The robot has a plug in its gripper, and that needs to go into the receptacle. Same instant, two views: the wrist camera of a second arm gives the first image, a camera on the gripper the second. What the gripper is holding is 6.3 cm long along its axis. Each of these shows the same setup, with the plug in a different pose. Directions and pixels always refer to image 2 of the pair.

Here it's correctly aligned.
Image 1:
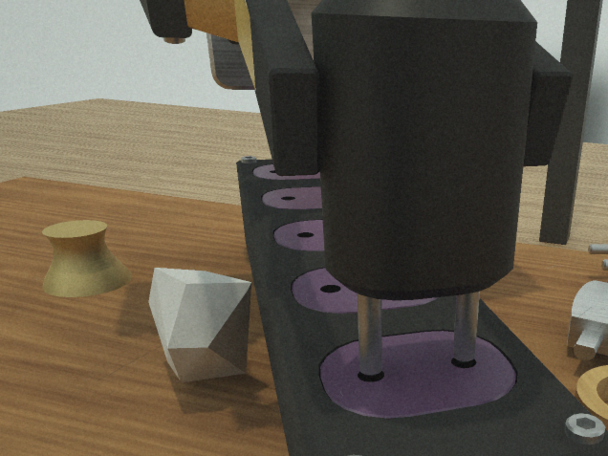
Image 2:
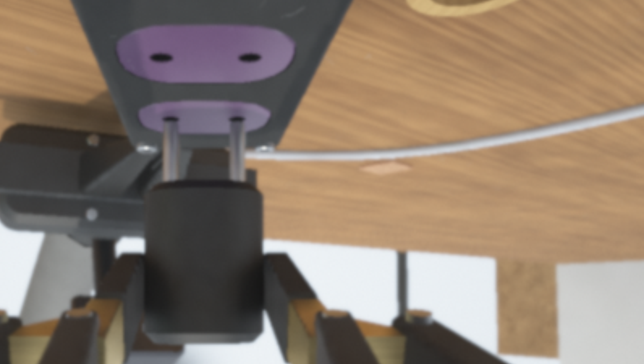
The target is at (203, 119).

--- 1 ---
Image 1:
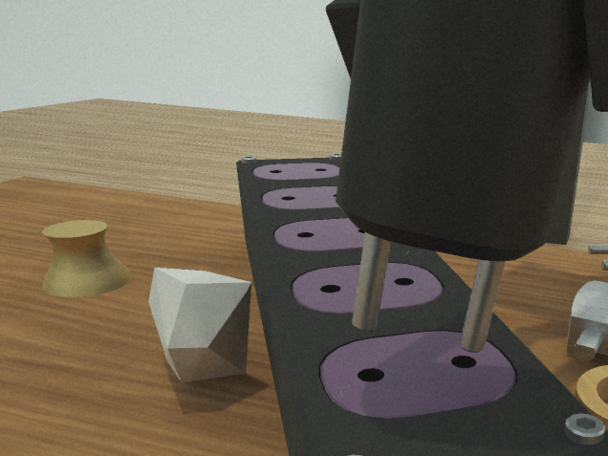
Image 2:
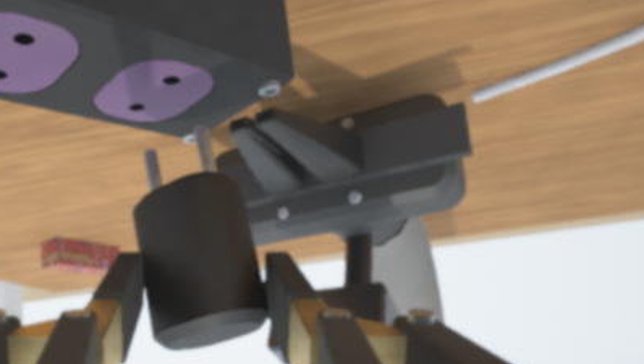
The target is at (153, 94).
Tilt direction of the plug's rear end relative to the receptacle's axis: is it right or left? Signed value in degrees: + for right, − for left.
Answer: 5

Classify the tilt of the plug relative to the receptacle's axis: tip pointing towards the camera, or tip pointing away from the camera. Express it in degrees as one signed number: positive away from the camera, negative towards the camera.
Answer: 8

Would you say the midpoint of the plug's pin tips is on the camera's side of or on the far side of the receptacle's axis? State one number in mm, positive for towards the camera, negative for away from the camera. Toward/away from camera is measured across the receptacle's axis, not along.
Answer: -7

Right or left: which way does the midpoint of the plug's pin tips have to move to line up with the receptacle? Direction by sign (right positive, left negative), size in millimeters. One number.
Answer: -5

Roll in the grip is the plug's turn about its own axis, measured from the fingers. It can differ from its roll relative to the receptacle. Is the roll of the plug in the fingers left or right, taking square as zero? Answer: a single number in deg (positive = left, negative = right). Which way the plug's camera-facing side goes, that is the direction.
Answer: 32

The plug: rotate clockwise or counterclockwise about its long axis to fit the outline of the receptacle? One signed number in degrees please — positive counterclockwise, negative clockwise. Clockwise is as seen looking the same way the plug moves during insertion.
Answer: 22
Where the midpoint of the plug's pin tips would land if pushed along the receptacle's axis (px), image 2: (171, 104)
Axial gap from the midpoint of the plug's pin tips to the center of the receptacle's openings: 11 mm

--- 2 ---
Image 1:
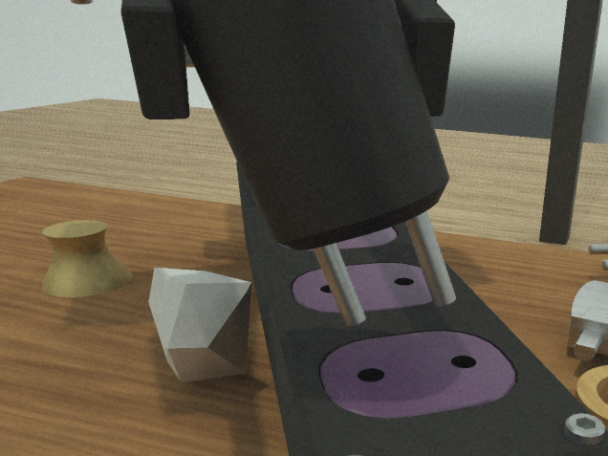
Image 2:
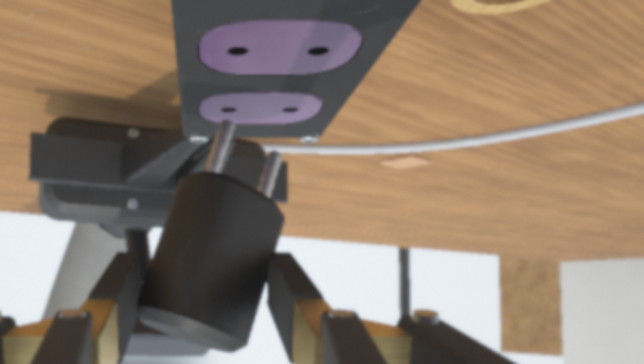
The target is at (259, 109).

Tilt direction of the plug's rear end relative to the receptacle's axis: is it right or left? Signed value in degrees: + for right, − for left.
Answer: -17

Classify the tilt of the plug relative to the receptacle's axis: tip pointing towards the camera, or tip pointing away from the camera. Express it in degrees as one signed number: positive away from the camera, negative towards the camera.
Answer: 12

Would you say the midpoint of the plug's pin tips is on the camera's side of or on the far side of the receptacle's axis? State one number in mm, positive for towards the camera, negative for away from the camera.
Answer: 5

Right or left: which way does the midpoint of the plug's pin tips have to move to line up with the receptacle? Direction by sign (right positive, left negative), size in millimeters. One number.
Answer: 2

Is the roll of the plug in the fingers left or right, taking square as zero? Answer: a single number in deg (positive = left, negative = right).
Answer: -33

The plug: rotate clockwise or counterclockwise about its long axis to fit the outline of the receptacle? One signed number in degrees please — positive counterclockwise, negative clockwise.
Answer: 32
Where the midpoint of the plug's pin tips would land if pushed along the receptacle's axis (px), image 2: (252, 105)
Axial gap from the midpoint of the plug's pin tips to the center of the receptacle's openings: 10 mm

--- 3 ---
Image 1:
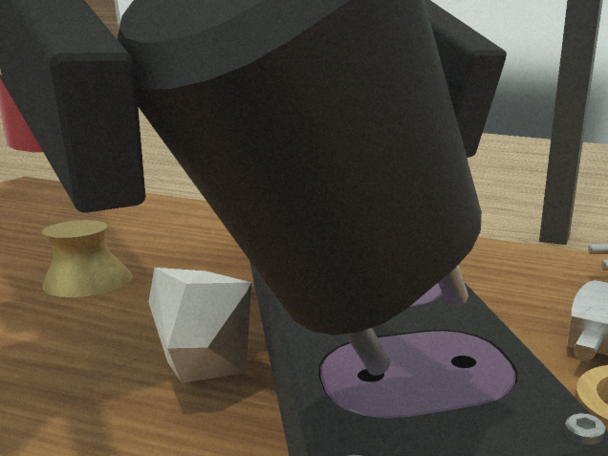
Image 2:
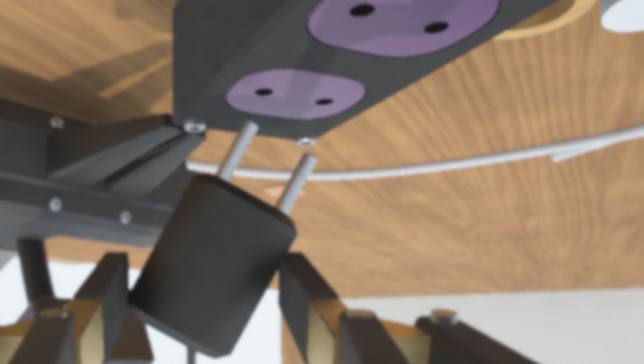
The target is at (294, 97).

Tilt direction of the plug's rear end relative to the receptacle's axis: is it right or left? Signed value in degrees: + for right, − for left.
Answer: -30

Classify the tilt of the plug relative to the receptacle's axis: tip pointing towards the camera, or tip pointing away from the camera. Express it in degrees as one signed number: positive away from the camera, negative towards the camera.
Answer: -4

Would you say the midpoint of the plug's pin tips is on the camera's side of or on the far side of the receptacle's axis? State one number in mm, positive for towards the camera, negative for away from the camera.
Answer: -3

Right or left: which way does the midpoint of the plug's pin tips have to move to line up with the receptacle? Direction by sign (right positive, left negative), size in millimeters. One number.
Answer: 4

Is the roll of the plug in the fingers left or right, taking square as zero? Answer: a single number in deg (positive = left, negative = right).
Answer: 0

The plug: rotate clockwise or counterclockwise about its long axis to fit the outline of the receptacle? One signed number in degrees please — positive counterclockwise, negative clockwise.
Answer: -19
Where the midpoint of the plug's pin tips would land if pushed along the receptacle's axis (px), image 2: (281, 102)
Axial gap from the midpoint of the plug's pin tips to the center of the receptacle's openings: 11 mm

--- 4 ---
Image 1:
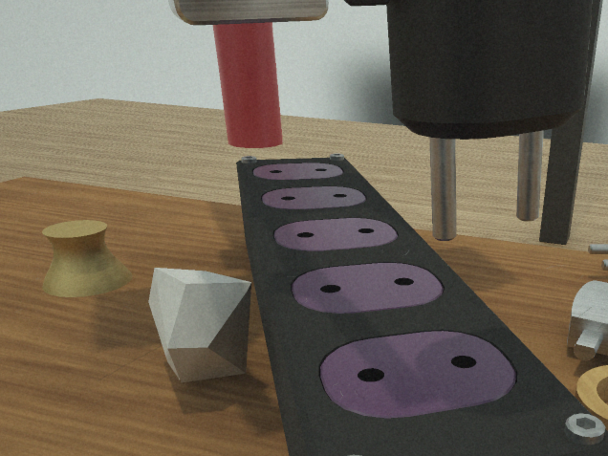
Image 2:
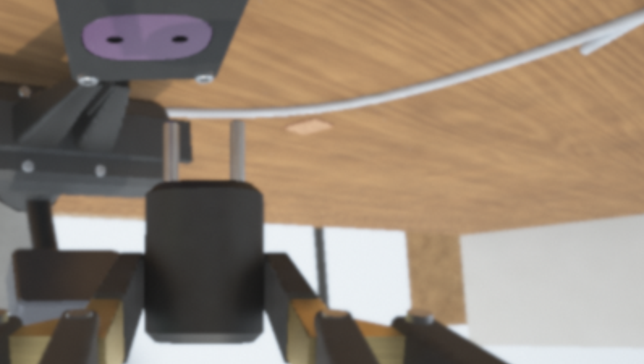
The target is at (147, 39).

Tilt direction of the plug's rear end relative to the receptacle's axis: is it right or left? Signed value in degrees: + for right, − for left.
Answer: -4

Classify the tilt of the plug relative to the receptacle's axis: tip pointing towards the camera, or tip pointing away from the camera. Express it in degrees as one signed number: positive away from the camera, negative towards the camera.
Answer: 0

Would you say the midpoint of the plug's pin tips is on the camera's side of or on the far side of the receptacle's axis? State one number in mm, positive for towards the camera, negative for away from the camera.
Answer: 2

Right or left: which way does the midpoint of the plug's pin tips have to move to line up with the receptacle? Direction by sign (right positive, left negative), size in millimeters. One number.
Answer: -15

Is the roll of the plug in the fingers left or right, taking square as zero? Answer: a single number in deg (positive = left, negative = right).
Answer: 5

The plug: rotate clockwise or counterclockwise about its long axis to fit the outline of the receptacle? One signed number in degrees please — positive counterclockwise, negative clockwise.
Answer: -12
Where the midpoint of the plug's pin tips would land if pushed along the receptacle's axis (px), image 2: (198, 33)
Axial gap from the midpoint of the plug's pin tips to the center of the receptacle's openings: 26 mm

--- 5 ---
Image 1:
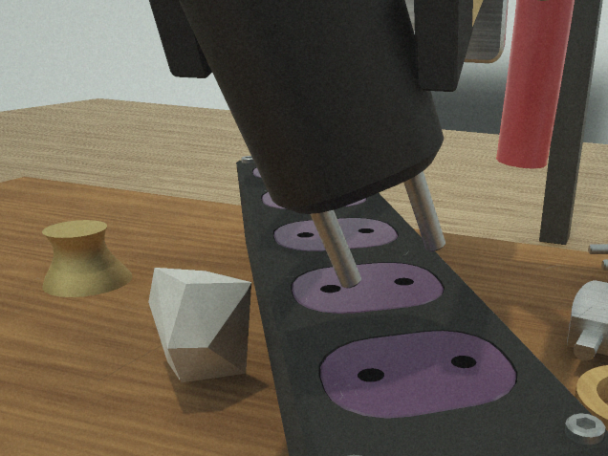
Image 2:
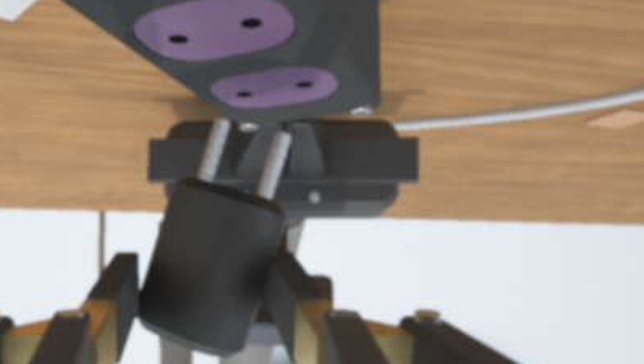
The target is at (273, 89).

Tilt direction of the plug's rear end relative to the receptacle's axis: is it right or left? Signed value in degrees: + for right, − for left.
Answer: -18

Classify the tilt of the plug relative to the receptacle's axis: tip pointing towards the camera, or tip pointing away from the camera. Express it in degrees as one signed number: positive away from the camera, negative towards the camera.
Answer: -7

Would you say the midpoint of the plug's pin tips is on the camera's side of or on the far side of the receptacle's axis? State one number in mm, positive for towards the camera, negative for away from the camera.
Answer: 15

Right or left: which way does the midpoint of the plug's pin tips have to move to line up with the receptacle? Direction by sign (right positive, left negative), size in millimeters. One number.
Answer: 6

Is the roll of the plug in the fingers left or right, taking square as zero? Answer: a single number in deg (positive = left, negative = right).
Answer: 28

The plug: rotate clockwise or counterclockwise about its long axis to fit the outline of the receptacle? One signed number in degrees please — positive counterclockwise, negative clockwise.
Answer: 0
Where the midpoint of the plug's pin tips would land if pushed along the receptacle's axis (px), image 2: (253, 71)
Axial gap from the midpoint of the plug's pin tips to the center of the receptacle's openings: 15 mm
